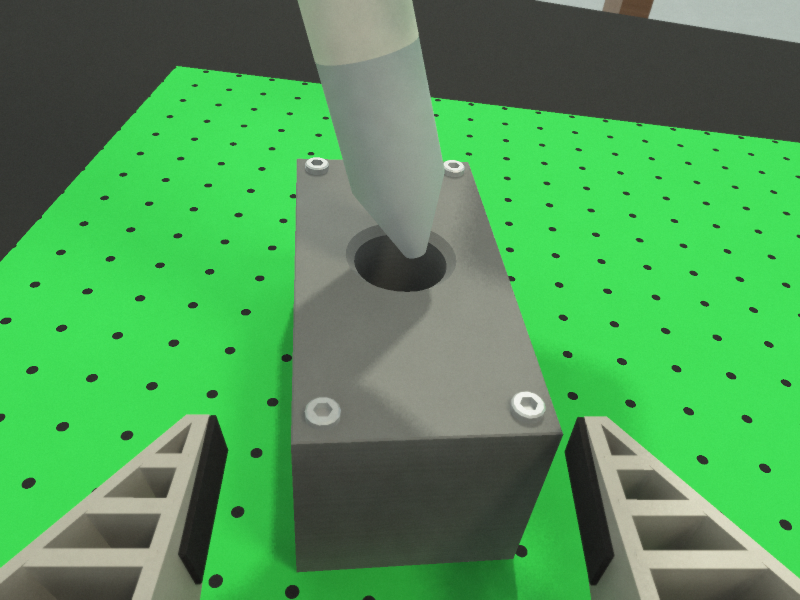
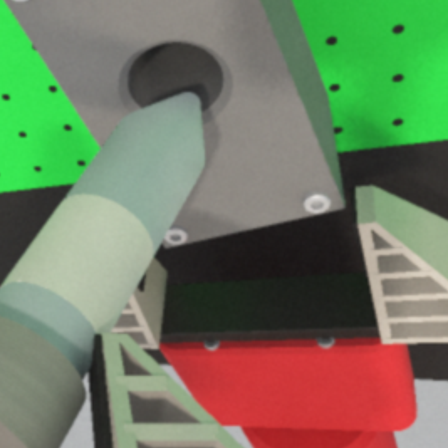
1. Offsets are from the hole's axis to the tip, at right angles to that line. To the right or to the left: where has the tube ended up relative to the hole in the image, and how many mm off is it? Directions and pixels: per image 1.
To the right, 3 mm

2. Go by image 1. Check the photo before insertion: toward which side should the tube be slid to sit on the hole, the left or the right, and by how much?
The left, 3 mm

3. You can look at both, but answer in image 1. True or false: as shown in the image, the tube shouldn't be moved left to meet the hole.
False

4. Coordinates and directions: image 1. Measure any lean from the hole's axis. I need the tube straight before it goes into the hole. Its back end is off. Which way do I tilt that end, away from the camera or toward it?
Toward the camera.

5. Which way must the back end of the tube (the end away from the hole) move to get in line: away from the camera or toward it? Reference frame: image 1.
Toward it

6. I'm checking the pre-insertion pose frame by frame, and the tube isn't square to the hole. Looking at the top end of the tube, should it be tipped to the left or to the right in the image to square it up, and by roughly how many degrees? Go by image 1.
To the right, about 18°

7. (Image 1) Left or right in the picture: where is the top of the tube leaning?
Left

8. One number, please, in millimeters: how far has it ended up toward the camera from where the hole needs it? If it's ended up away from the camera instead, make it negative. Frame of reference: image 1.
+2 mm
